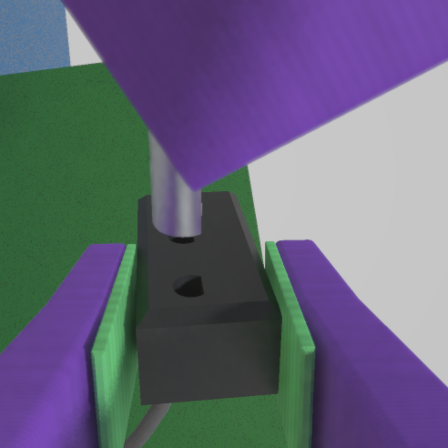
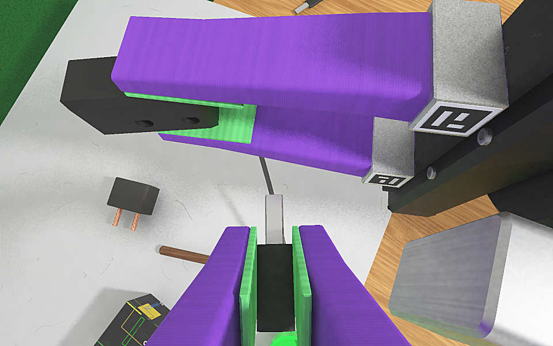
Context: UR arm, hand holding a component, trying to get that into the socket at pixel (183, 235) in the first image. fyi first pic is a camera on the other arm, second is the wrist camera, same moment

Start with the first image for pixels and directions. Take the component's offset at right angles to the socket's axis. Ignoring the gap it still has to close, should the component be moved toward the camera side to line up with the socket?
No
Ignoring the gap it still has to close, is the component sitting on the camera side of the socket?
Yes
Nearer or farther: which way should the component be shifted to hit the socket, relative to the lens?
Farther
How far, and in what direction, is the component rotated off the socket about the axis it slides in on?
6 degrees clockwise
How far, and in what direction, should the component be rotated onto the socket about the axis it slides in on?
6 degrees counterclockwise
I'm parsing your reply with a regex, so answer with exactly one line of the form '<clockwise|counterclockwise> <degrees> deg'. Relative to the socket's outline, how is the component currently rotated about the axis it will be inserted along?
clockwise 6 deg
